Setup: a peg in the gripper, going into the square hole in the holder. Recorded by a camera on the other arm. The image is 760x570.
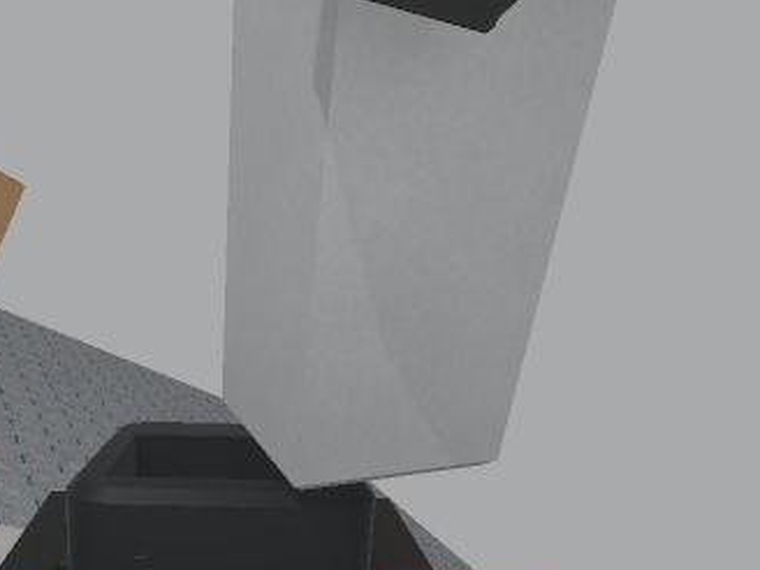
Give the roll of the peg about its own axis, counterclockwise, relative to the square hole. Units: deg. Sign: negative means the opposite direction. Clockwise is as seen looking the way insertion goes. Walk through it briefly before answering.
Across its tip, its midline runs from [261, 444] to [422, 426]
Matched to the square hole, that would run from [256, 432] to [434, 437]
So it's rolled about 18° counterclockwise
So: +18
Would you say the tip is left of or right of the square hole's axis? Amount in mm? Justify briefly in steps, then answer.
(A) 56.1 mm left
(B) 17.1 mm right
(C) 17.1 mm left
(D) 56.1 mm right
Tip at [345, 434], square hole at [212, 454]
Gap along the axis ≈ 4.6 mm
Pushed straight in, it lands at [343, 470]
Its miss has a component of 130.8 px right
Scale that way ≈ 7.65 px/mm
Offset = 130.8 / 7.65 = 17.1 mm
So: B
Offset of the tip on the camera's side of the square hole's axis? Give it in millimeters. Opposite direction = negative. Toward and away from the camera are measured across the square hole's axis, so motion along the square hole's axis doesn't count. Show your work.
Tip at [345, 434], square hole at [212, 454]
Gap along the axis ≈ 4.6 mm
Pushed straight in, it lands at [343, 470]
Its miss has a component of 10.6 px towards the camera
Scale that way ≈ 1.85 px/mm
Offset = 10.6 / 1.85 = 5.7 mm
So: +5.7
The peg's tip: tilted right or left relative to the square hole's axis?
left
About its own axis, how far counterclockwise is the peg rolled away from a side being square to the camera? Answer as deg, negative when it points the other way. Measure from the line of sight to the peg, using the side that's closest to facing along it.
+31
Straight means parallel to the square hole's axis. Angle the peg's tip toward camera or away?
toward
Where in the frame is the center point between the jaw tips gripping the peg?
[375, 45]
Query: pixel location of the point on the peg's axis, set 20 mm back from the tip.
[367, 268]
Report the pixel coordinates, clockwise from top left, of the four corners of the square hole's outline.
[135, 433], [292, 437], [316, 481], [104, 476]
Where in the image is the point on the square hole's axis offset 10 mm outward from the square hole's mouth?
[214, 381]
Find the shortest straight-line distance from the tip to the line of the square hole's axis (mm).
18.0
